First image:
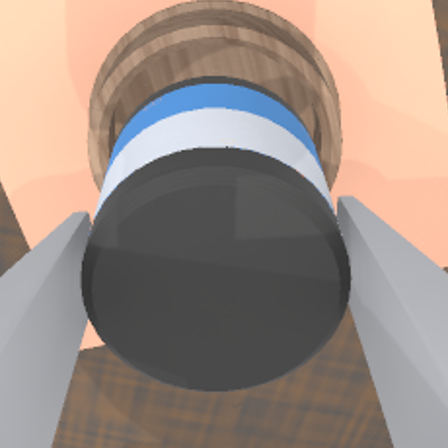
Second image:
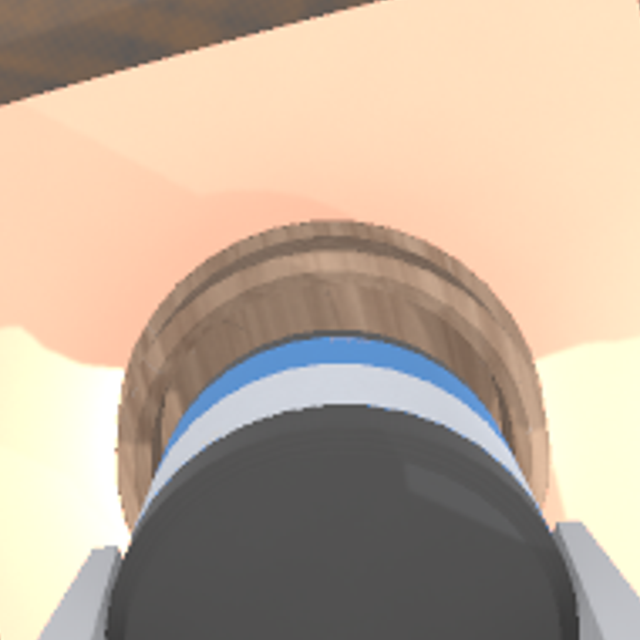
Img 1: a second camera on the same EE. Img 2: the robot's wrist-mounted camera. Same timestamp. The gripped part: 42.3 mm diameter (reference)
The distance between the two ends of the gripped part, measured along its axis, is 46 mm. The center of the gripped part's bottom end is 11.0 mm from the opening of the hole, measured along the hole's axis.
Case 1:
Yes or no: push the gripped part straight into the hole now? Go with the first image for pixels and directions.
Yes. It's lined up and straight, so slide it straight in.
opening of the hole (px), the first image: (214, 150)
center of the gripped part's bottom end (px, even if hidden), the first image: (214, 170)
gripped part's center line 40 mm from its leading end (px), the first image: (215, 276)
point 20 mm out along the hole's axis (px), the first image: (215, 191)
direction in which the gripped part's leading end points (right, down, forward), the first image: [-0.03, -0.50, 0.86]
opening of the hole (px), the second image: (333, 469)
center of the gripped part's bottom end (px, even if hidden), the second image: (336, 498)
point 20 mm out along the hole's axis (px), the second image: (336, 521)
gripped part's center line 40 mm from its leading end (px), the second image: (342, 636)
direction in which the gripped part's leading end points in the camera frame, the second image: [0.03, -0.16, 0.99]
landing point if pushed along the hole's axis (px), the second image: (334, 471)
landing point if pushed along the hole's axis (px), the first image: (214, 149)
